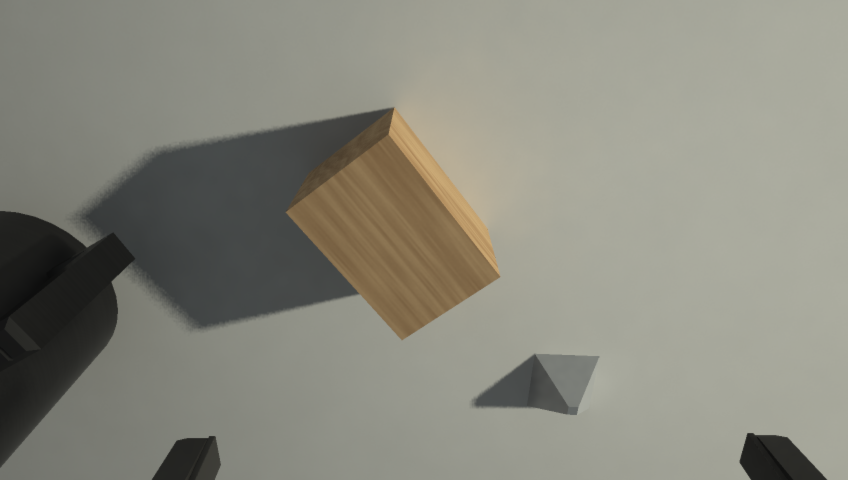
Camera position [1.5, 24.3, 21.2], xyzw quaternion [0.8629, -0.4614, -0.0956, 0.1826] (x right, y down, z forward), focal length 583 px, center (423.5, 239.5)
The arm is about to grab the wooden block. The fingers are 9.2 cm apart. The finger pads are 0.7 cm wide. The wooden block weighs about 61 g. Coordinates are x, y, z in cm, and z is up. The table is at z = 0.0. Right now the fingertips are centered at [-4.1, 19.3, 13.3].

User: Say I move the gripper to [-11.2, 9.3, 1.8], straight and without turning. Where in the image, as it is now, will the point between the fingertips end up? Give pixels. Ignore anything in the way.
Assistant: [545, 458]

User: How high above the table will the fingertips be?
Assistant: 1.8 cm

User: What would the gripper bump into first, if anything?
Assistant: Nothing
